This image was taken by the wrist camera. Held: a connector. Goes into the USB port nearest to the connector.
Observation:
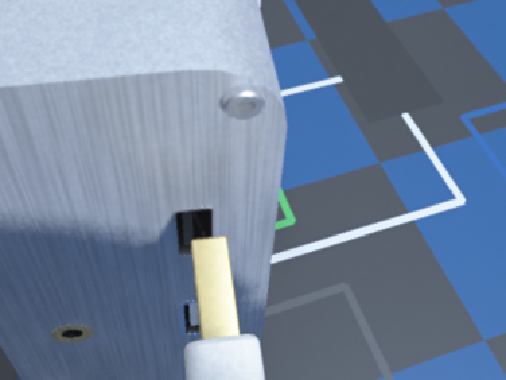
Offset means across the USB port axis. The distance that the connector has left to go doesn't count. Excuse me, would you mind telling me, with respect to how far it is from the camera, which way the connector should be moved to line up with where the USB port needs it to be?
Farther from the camera

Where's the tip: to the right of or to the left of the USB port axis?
Right

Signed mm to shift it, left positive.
1.6 mm

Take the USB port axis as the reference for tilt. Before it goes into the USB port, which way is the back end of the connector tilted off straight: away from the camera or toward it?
The back end is tilted 10° away from the camera.

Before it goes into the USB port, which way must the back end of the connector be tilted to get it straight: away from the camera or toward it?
The back end must be tilted 10° toward the camera.

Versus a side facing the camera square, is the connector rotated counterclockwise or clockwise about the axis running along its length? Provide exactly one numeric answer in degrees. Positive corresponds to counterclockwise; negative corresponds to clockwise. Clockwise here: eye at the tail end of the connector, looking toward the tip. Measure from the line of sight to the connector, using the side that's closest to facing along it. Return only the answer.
-2

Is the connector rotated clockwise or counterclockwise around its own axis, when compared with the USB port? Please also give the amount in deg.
Counterclockwise, 1°
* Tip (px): [209, 252]
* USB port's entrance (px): [194, 233]
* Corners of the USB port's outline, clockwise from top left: [174, 211], [212, 207], [213, 252], [179, 256]
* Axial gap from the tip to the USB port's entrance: 0.52 cm
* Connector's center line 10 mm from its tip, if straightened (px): [218, 327]
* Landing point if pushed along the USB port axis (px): [204, 217]
